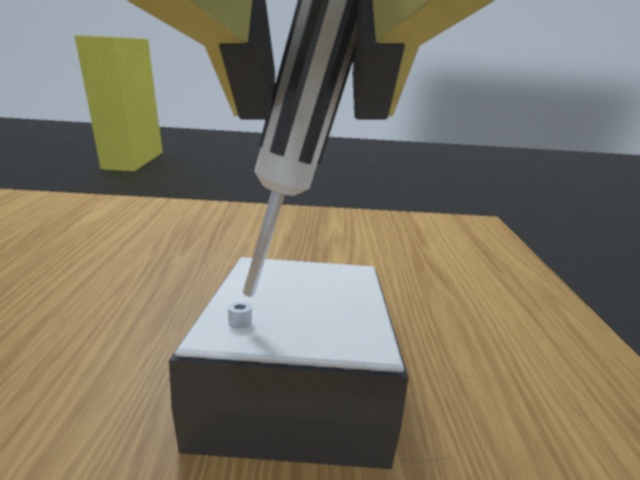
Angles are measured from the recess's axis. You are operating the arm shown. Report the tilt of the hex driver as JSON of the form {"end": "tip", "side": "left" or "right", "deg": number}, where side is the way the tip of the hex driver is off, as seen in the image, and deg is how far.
{"end": "tip", "side": "left", "deg": 14}
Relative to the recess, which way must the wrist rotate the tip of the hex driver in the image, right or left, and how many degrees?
Right, 14 degrees
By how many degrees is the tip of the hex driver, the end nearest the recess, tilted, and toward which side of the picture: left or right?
14° to the left
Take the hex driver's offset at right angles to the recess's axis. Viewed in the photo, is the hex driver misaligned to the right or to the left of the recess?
Right
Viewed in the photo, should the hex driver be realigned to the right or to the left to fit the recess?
Left
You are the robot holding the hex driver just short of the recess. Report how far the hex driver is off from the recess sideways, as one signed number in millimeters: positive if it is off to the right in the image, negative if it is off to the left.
+2 mm
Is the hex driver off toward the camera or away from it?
toward
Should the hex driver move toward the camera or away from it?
away
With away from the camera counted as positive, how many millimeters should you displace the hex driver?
1 mm
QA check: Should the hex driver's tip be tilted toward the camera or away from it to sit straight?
The tip should be tilted 4° toward the camera.
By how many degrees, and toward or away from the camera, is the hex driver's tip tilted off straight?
4 degrees, away from the camera.
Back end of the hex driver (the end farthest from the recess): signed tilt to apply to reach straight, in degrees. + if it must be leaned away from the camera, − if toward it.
4°
